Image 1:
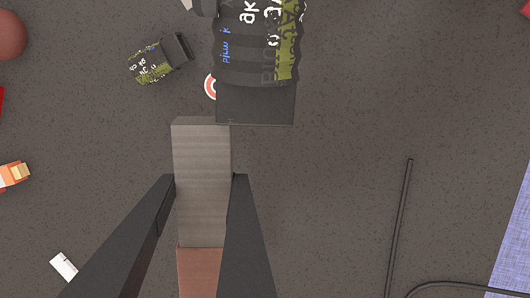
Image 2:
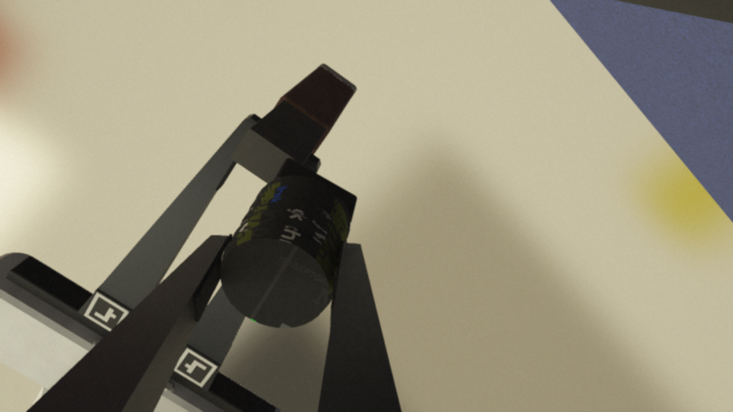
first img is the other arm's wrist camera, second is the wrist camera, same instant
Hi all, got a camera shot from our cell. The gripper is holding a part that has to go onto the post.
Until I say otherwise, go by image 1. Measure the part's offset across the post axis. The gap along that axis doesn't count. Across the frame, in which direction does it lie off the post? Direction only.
right
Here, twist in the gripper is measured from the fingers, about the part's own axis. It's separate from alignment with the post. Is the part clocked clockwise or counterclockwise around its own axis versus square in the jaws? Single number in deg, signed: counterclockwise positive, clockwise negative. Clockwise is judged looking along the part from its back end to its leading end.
-28
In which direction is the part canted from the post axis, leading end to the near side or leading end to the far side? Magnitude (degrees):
5° to the far side
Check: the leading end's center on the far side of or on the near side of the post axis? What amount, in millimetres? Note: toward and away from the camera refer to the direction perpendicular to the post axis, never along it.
3 mm to the near side
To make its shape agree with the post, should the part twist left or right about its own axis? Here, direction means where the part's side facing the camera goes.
left
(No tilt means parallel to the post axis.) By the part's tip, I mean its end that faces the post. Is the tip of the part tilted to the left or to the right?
The tip is tilted to the left.
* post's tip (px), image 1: [202, 120]
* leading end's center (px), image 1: [253, 117]
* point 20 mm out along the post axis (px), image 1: [199, 63]
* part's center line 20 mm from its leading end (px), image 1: [256, 60]
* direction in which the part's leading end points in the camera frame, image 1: [-0.06, 0.92, 0.40]
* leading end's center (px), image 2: [310, 198]
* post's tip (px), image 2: [266, 161]
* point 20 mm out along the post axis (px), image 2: [248, 182]
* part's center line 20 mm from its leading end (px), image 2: [298, 227]
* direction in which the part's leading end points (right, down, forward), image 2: [0.09, -0.45, 0.89]
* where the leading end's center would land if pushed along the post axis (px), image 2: [311, 196]
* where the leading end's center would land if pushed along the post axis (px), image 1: [253, 121]
